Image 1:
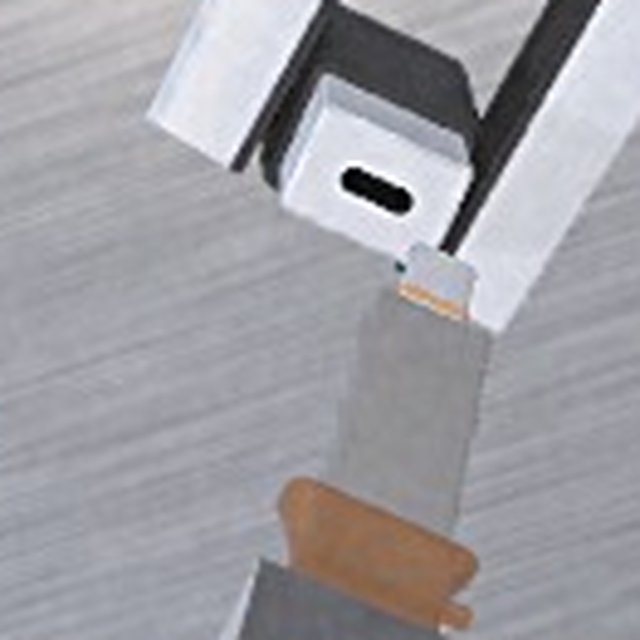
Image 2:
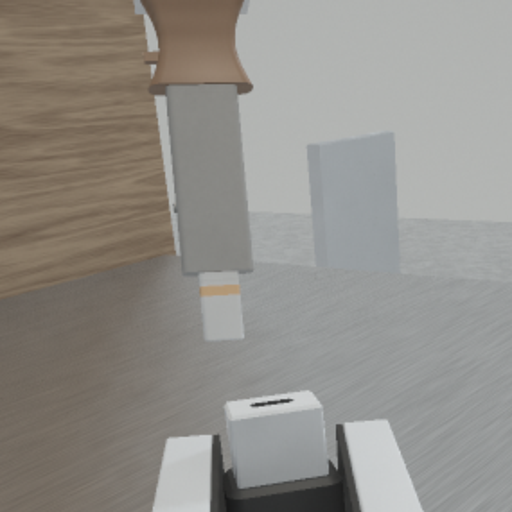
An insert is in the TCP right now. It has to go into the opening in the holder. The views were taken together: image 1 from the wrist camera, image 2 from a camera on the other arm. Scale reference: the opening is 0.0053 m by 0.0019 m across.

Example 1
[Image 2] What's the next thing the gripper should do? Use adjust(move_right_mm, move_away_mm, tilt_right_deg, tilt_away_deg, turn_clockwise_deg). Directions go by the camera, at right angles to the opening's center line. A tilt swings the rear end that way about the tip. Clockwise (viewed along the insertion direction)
adjust(4.6, 0.1, -2, -17, 1)
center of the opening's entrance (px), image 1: (377, 190)
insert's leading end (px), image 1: (443, 260)
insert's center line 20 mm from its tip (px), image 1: (400, 439)
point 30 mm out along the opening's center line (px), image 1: (395, 337)
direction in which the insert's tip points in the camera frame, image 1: [0.14, -0.69, 0.71]
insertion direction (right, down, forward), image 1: [-0.04, -0.50, 0.86]
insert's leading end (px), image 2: (224, 339)
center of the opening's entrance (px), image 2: (271, 402)
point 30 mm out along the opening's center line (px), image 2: (240, 142)
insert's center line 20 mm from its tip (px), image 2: (208, 170)
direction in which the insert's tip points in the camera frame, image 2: [0.09, 1.00, 0.01]
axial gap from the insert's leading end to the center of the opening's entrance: 8.3 mm
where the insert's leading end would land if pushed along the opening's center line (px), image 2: (233, 407)
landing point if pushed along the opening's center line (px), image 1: (436, 223)

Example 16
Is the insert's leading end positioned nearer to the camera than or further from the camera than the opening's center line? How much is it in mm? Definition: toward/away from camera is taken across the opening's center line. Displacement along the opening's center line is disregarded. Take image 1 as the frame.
2.9 mm further

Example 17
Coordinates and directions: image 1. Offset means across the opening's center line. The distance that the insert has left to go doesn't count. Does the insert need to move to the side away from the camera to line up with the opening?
No

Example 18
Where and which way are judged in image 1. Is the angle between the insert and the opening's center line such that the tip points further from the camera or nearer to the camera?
nearer

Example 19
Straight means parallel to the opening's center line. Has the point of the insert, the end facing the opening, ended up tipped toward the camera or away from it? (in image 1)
Toward the camera
